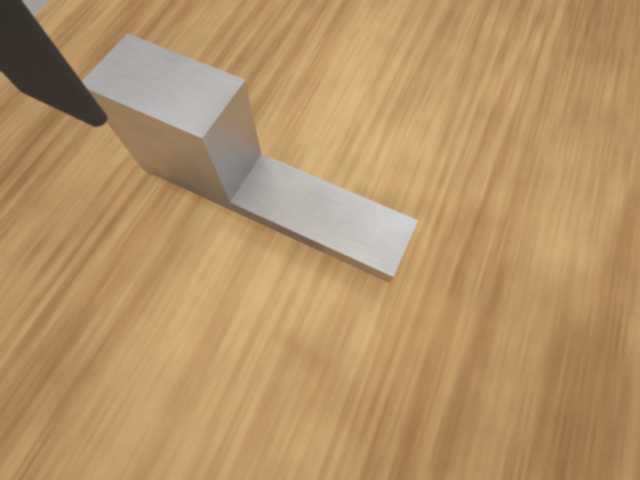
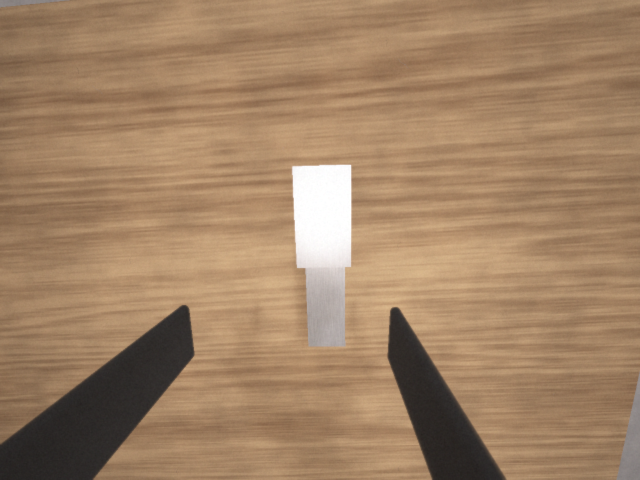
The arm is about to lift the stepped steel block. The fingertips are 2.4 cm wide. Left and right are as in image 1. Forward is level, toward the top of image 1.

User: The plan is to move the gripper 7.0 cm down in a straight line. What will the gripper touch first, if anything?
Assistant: Nothing
